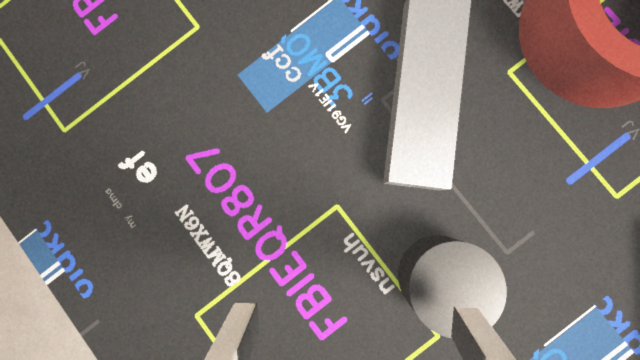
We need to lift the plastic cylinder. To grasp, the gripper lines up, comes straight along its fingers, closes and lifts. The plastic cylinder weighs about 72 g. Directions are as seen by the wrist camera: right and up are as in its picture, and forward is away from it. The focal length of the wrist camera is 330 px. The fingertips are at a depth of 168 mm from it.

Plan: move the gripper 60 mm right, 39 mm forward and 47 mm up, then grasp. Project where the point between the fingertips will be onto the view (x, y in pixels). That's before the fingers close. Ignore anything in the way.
(443, 218)

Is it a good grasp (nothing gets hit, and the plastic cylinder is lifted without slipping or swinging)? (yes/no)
no

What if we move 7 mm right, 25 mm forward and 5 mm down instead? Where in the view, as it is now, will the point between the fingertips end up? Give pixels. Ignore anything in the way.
(362, 310)

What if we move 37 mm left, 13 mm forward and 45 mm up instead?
(284, 226)

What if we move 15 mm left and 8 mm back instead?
(325, 326)
